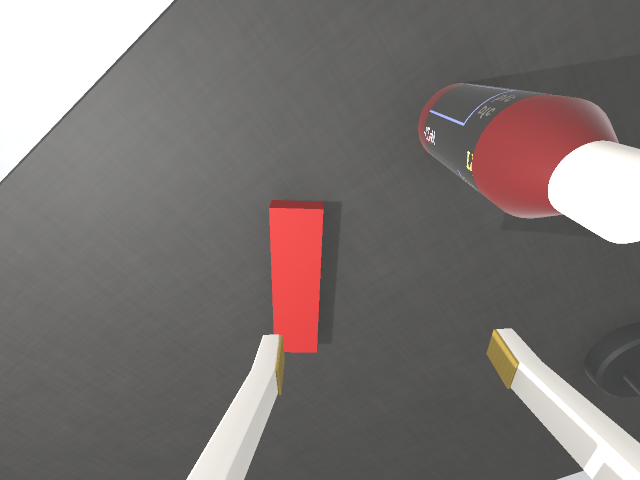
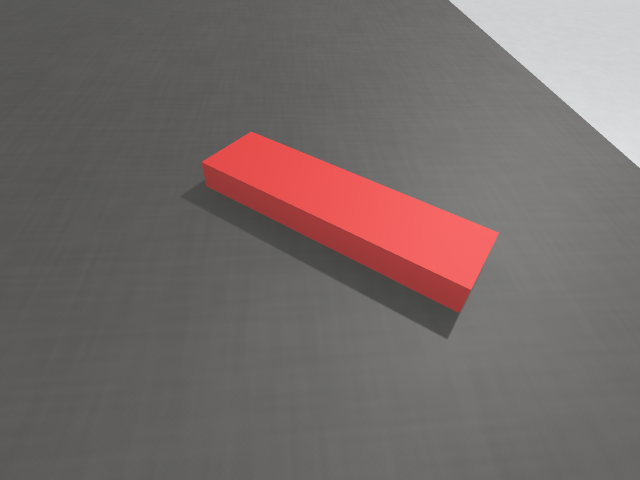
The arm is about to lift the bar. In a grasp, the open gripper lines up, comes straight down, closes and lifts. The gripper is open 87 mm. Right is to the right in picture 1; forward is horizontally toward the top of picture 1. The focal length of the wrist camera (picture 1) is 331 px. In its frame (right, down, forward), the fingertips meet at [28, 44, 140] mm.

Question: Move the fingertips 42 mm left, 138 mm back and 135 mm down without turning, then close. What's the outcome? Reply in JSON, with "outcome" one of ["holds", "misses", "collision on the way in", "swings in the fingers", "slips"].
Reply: {"outcome": "holds"}

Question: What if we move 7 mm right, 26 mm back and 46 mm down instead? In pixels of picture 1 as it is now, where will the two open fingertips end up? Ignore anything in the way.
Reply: [304, 319] and [454, 315]

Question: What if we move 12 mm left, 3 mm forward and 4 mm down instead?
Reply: [255, 335] and [458, 330]

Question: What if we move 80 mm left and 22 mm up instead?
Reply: [57, 395] and [298, 388]

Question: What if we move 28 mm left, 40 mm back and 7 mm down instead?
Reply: [232, 395] and [408, 391]

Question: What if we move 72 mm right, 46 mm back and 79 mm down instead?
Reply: [398, 309] and [522, 306]

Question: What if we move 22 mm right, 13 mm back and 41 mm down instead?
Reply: [331, 306] and [488, 302]

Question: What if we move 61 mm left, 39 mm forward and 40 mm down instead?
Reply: [157, 223] and [341, 219]

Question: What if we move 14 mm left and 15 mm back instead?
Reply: [253, 372] and [449, 367]
